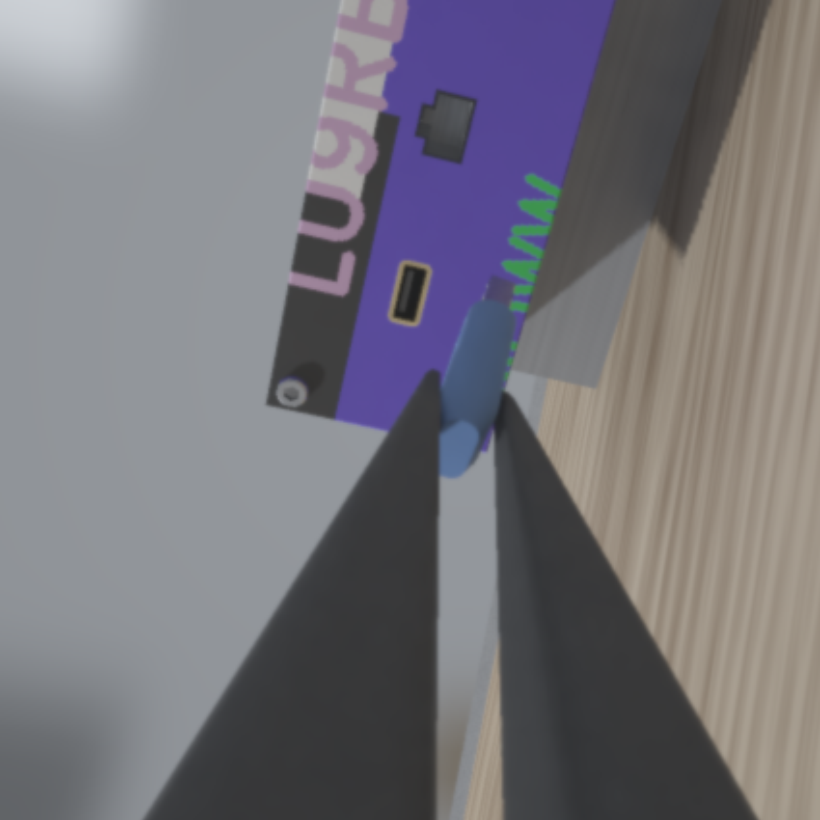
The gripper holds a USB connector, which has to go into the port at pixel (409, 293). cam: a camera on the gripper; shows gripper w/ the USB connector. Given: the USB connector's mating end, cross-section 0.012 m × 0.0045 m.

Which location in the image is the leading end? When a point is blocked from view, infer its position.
[492, 307]
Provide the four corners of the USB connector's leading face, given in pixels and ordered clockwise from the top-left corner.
[491, 273], [516, 282], [493, 340], [469, 332]
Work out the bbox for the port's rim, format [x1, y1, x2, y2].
[392, 263, 427, 322]
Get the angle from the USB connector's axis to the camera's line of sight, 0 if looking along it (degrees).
26
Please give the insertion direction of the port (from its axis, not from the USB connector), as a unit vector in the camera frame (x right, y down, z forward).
[-0.02, -0.37, 0.93]
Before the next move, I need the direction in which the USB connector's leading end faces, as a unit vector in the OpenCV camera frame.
[0.13, -0.46, 0.88]
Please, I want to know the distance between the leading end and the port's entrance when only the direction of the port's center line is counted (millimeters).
42
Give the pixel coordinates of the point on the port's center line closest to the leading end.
[397, 369]
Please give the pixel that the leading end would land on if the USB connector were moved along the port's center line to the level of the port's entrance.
[486, 242]
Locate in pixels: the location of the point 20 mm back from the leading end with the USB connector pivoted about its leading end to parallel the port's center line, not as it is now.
[496, 351]
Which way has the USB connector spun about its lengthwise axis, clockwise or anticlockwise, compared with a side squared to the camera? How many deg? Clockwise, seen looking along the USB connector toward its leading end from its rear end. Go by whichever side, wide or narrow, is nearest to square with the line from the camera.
5° clockwise
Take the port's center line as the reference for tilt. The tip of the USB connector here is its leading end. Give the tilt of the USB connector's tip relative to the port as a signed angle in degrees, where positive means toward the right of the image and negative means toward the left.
+8°
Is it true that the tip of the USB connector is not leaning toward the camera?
No
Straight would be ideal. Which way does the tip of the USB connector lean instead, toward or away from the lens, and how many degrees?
Toward the lens, 7°
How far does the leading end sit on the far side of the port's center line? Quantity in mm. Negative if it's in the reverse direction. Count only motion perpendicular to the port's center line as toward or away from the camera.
-12
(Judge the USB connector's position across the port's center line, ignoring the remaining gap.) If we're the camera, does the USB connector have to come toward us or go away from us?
away from us
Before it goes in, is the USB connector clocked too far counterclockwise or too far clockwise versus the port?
clockwise
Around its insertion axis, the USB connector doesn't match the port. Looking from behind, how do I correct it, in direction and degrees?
Counter-clockwise by 5°
